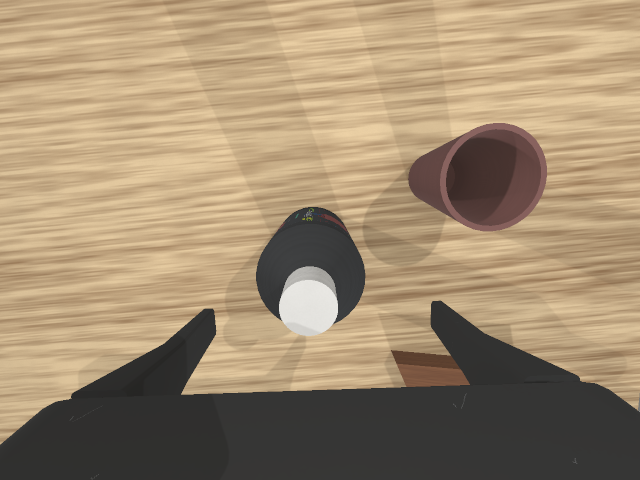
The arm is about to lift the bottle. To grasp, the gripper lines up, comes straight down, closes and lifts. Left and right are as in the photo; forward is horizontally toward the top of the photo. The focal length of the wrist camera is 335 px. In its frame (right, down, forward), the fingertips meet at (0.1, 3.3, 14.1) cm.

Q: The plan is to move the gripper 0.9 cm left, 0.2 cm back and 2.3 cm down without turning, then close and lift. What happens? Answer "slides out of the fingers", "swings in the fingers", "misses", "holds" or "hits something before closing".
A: holds

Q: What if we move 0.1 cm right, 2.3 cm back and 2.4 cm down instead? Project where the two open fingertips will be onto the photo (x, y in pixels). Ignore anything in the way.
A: (234, 343) and (414, 337)

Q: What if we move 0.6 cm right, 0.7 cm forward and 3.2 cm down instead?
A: (244, 281) and (421, 275)

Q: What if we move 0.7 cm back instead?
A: (216, 336) and (429, 329)

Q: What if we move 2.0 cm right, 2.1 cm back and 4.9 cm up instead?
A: (236, 462) and (550, 451)
